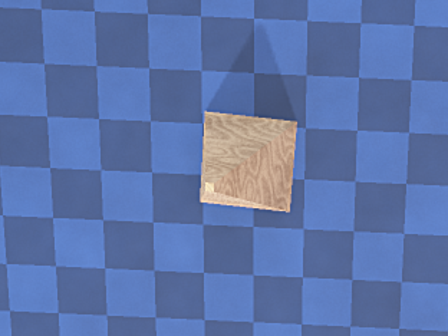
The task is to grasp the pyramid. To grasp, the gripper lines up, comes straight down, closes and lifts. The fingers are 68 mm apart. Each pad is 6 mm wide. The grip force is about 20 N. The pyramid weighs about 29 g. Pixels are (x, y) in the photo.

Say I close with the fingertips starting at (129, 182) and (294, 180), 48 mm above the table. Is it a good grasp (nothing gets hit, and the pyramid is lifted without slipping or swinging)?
Yes
